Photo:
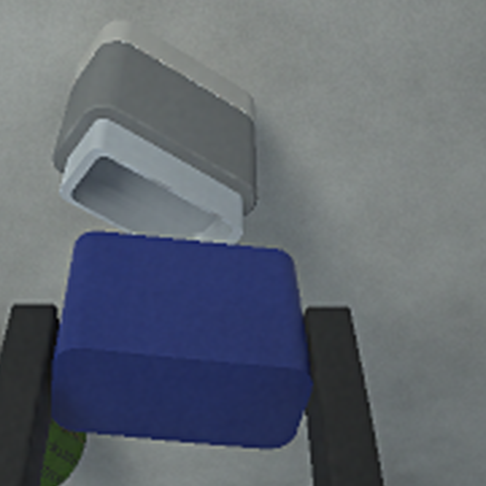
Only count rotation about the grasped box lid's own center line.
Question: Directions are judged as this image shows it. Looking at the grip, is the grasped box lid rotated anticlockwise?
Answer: No
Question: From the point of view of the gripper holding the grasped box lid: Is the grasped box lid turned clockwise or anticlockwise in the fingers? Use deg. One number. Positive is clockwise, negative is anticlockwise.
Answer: 7
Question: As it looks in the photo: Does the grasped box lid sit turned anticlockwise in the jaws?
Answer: No
